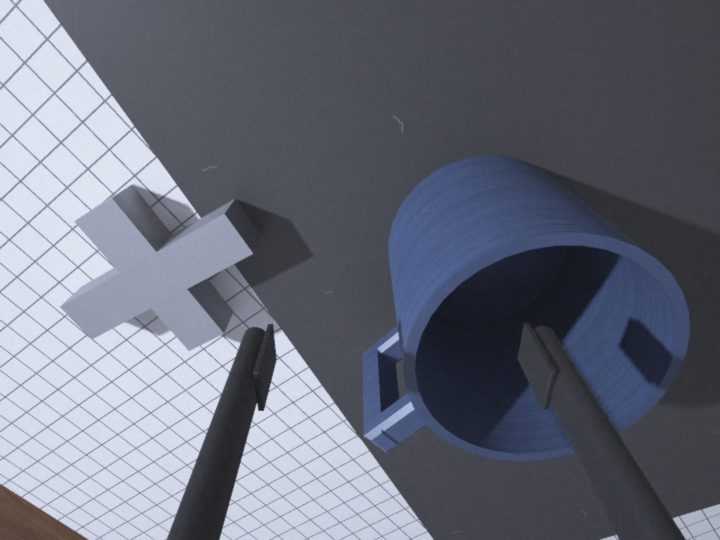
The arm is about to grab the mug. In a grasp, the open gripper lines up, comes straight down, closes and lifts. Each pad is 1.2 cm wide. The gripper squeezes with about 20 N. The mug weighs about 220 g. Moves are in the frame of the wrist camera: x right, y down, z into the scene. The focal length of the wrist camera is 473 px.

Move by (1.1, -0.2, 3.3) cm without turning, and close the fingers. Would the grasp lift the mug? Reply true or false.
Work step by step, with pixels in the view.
Open fingertips: (326, 322) and (520, 321)
Their height above the table: 6.1 cm
Way in: clear.
The fingers overlap it by 2.3 cm from their tips.
Width at the pads: 0.4 cm
Once gripped, the pads press on it head-on.
Weight: about 220 g
Center of mass: (488, 292), 3.5 cm horizontally from the middle of where it's gripped
The pads can hold that.
Answer: true

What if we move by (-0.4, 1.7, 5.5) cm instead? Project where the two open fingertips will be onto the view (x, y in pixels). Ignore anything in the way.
(290, 365) and (461, 364)

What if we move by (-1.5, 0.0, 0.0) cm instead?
(220, 342) and (465, 341)

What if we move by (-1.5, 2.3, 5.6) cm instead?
(263, 378) and (434, 378)

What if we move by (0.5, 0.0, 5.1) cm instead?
(313, 321) and (488, 320)
